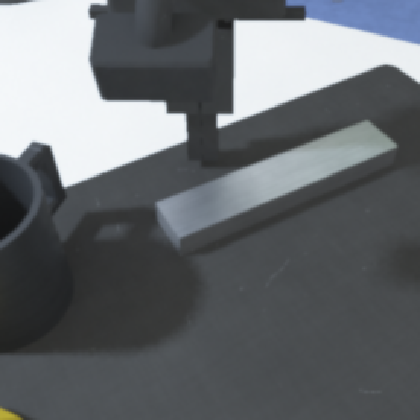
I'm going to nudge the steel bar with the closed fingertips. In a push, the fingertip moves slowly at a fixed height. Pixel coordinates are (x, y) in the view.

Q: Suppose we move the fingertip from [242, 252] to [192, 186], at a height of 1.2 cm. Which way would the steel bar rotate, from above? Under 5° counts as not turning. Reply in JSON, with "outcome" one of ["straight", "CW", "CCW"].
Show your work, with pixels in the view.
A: In the view, it goes mostly up.
The center of mass is at [281, 182]. Projected to the push's height, it's at [282, 178].
The push's line passes left of the center of mass.
Pushing up, left of the center of mass, turns it clockwise.
Answer: {"outcome": "CW"}
